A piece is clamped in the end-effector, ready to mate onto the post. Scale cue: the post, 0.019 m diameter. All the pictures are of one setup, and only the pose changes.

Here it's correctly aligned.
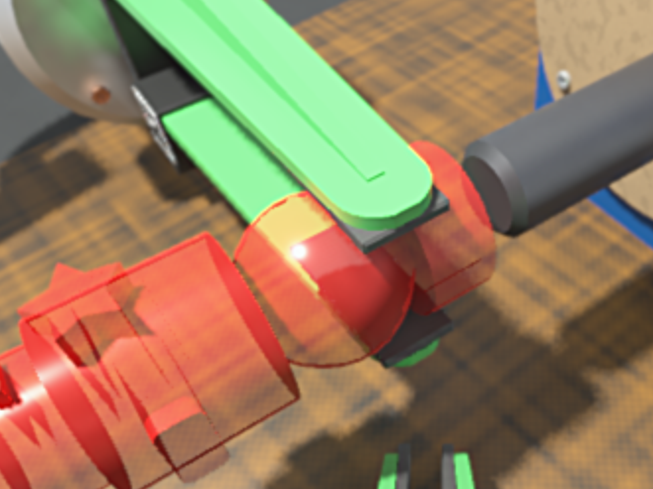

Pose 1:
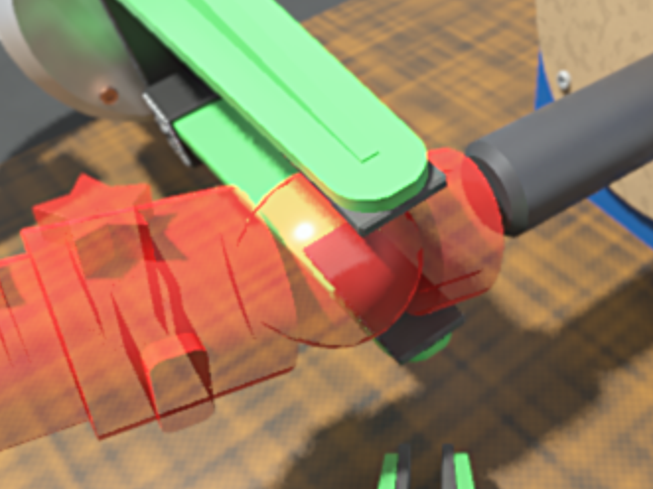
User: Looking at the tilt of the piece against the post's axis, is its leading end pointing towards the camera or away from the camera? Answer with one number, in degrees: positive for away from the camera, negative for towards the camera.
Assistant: 9
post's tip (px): (485, 195)
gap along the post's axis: 6.1 mm

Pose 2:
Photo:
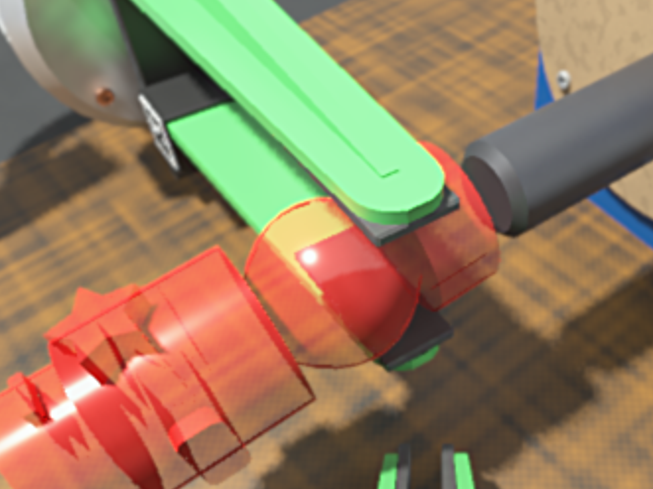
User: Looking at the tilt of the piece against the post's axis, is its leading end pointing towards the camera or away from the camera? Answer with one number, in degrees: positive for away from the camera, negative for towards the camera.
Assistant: -4
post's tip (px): (485, 195)
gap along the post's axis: 6.2 mm

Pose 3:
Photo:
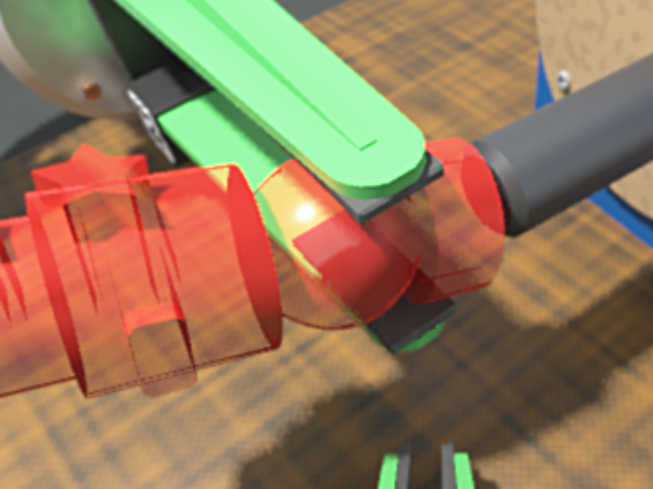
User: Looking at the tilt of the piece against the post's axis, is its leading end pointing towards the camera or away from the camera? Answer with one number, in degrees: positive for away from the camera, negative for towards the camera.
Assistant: 3
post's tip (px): (485, 195)
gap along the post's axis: 4.6 mm

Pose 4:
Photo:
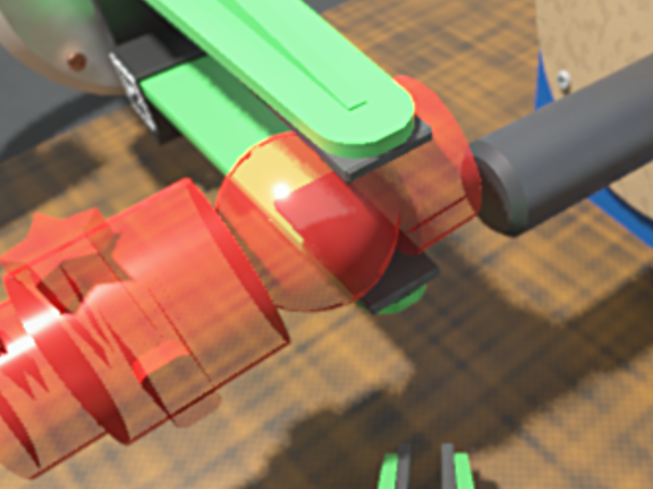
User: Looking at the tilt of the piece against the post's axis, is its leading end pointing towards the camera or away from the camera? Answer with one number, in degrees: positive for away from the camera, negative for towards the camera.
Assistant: -2
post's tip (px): (485, 195)
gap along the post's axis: 5.8 mm

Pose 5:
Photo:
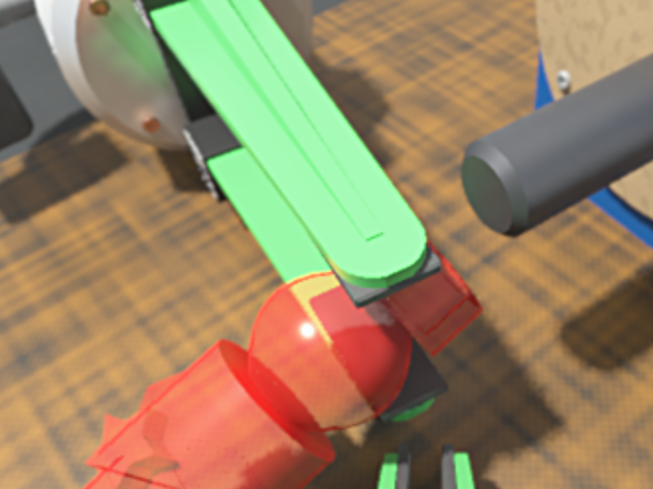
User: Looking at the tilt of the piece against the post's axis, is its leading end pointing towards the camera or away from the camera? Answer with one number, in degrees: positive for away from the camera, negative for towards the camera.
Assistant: -16
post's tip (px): (485, 195)
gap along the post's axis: 12.0 mm

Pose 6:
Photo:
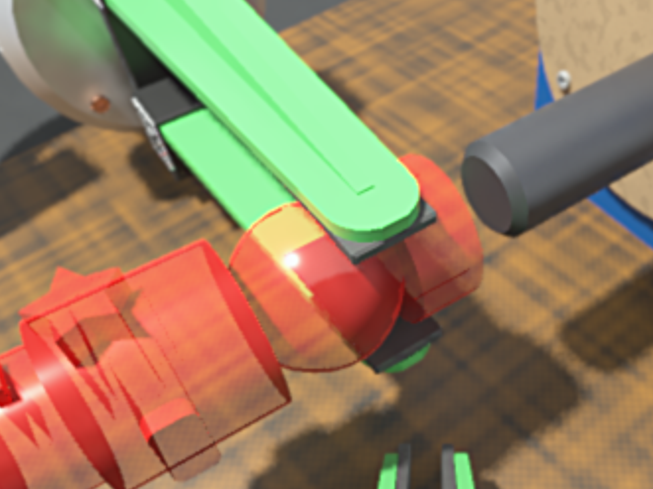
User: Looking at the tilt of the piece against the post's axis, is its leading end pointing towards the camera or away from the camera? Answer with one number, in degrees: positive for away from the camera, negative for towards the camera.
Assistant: 1
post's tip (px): (485, 195)
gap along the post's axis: 8.9 mm

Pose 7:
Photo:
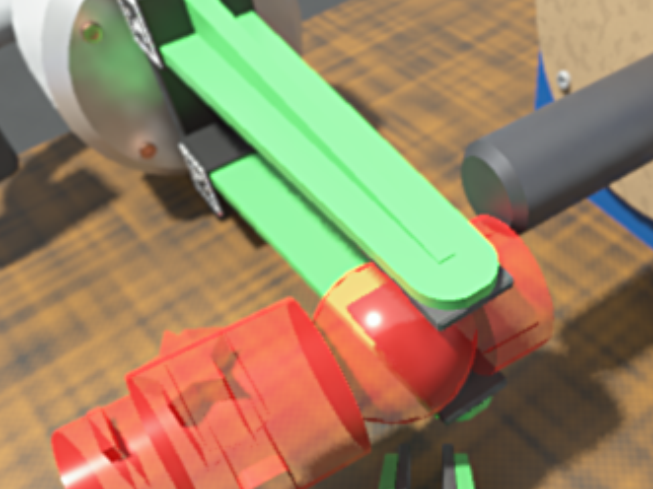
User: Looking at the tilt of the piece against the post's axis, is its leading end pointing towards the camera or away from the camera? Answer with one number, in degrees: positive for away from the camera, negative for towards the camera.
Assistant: -1
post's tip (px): (485, 195)
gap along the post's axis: 1.2 mm
